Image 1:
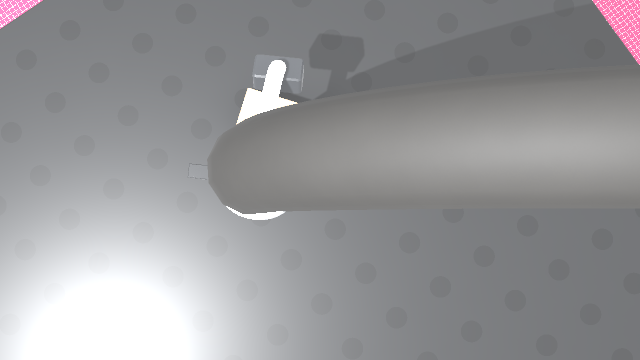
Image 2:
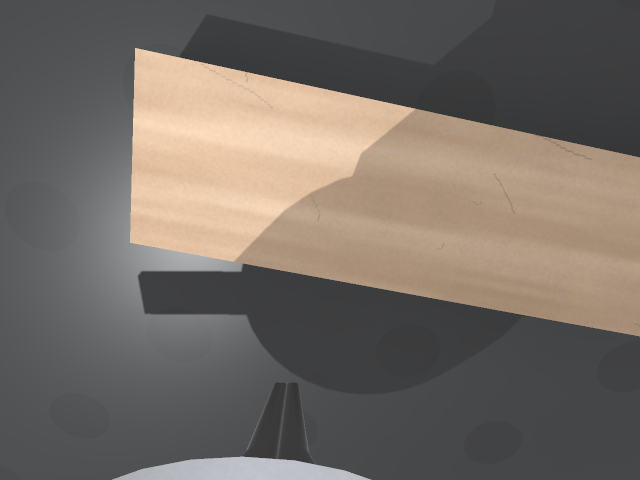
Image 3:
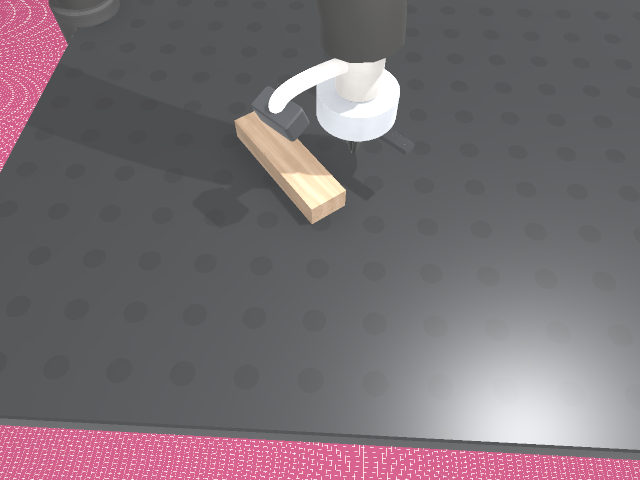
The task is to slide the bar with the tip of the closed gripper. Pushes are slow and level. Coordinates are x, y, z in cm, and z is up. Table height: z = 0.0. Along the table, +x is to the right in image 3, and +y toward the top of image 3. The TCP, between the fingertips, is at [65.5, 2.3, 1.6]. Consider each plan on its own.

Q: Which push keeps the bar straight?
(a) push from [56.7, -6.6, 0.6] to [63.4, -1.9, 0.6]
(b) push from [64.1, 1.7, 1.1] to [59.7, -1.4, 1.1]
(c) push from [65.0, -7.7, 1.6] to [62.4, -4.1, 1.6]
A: (c)

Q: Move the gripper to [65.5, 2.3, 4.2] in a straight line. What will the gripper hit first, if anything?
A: Nothing

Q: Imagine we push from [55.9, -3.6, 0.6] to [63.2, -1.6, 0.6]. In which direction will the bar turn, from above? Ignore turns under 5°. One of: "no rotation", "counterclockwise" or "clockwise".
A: counterclockwise

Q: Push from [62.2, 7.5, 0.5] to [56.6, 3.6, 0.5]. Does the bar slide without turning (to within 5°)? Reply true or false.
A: false

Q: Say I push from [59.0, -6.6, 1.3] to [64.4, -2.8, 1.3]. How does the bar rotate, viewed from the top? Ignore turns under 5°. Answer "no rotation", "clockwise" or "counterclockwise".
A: counterclockwise

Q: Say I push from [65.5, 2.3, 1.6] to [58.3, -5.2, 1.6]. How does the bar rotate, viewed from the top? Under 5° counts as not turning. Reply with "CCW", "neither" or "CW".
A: CW

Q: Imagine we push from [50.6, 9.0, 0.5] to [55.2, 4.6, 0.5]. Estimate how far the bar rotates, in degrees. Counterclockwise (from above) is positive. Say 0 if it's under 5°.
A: 0

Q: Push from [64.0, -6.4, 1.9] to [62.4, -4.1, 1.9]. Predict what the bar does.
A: It slides along with almost no turn.

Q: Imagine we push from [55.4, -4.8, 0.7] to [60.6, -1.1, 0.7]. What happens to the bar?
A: It slides, and turns counterclockwise by about 20° (seen from above).

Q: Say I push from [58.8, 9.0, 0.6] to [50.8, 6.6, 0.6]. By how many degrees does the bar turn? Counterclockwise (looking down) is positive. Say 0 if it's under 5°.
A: 24

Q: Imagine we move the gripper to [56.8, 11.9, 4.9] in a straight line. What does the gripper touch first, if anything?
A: Nothing
